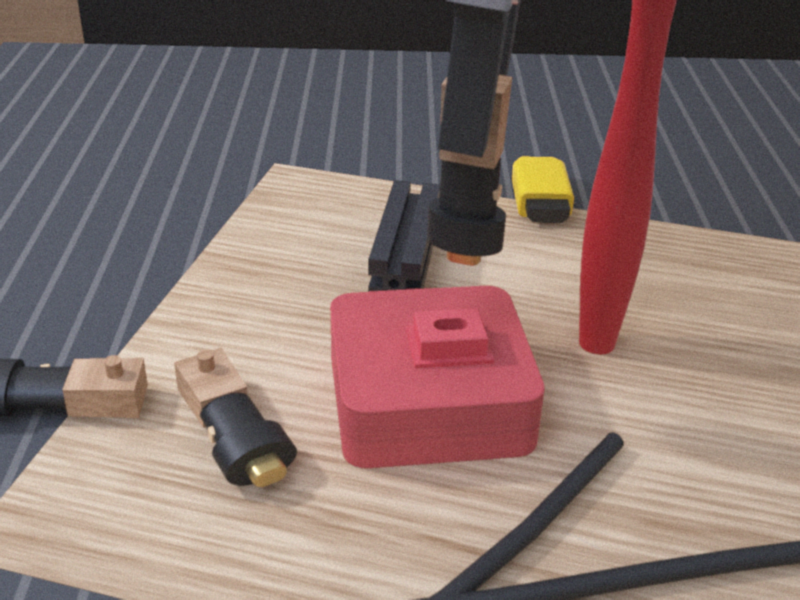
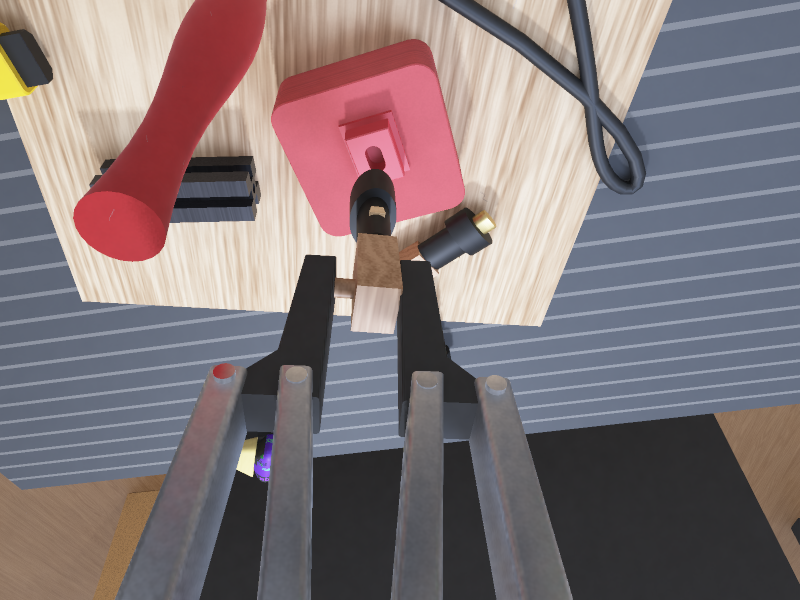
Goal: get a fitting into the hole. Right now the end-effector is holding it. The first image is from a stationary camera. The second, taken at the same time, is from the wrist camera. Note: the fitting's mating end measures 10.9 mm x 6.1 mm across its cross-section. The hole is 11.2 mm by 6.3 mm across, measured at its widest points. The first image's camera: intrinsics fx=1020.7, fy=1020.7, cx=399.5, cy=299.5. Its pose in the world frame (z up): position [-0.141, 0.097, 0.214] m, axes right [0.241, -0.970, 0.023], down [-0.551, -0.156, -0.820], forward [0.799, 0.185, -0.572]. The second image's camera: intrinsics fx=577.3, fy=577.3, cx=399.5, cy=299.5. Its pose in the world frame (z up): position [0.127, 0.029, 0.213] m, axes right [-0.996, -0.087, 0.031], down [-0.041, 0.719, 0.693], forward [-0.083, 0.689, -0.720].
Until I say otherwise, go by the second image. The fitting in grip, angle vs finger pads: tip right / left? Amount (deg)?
left, 3°
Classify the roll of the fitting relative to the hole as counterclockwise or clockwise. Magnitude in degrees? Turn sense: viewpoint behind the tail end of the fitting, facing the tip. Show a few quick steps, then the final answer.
Across its tip, its midline runs from [363, 188] to [380, 190]
Matched to the hole, that would run from [363, 191] to [380, 187]
So it's rolled about 25° clockwise
So: clockwise, 25°
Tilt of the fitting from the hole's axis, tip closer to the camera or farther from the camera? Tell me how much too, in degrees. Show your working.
If it were straight, the fitting would be seen about 33° from end-on
It's seen about 33° from end-on
Its tail end leans 33 - 33 = 0°
So: 0°
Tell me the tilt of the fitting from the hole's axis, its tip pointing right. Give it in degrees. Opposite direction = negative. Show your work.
Tip at [371, 189]
50 mm back along its center line: [375, 288]
If it were straight, that would be at [371, 289]
The difference has a component of 4.0 px right
At about 3.59 px/mm, that's 4.0 / 3.59 = 1.1 mm
Its tail end leans asin(1.1 / 50) = 1° that way, so its tip points left
So: -1
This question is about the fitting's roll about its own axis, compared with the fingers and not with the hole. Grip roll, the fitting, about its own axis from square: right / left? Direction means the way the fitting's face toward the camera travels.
right
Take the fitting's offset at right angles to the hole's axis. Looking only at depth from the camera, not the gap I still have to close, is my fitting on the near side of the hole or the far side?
It's on the near side.
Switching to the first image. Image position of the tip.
[463, 259]
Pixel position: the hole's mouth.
[450, 324]
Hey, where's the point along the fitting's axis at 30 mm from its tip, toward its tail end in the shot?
[470, 173]
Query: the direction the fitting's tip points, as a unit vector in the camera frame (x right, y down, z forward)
[-0.03, 0.81, 0.59]
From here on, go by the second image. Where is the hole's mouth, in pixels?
[375, 159]
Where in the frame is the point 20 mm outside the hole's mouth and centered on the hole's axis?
[375, 188]
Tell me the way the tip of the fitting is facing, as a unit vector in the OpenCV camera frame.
[-0.05, -0.69, 0.72]
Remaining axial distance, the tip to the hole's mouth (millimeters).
24.5 mm
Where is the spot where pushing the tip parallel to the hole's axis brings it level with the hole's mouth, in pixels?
[372, 152]
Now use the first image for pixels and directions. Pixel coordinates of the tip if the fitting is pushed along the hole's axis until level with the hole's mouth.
[459, 323]
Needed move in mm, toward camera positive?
0.9 mm
